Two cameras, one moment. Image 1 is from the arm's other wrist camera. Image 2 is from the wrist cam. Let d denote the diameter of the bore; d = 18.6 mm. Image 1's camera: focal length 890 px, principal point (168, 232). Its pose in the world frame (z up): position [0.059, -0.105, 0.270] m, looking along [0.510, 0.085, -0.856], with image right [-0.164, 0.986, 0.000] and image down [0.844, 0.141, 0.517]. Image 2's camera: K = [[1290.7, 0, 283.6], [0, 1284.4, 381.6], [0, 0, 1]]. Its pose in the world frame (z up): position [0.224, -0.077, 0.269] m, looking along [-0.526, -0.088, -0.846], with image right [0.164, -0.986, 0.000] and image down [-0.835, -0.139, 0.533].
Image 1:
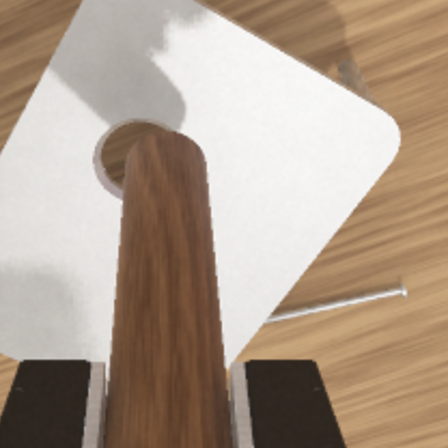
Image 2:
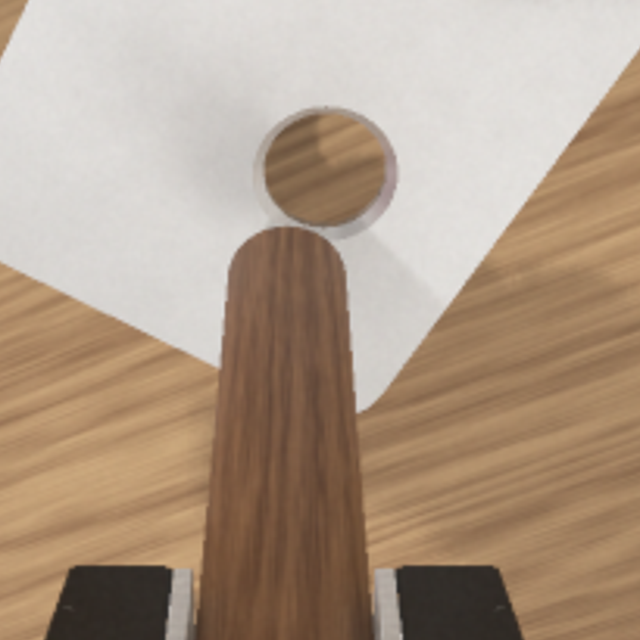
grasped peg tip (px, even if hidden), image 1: (165, 164)
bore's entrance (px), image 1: (140, 162)
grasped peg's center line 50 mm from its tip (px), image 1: (166, 306)
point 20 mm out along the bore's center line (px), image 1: (138, 205)
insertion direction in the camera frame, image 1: [0.00, -0.52, 0.86]
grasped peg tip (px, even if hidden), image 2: (287, 274)
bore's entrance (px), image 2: (325, 176)
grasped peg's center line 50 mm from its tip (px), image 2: (285, 484)
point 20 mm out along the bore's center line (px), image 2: (329, 233)
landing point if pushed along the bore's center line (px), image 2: (286, 224)
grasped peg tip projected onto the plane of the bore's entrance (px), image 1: (166, 130)
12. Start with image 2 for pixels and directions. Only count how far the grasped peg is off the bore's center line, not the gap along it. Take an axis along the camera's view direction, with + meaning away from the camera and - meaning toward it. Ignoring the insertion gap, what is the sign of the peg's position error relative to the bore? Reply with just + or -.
+
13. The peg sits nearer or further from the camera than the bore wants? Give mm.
Further, 7.7 mm.
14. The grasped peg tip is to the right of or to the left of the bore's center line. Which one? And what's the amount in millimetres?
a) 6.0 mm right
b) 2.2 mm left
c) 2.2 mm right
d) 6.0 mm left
d
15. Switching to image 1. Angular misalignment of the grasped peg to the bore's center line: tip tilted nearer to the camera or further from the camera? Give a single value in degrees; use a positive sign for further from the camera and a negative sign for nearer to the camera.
0
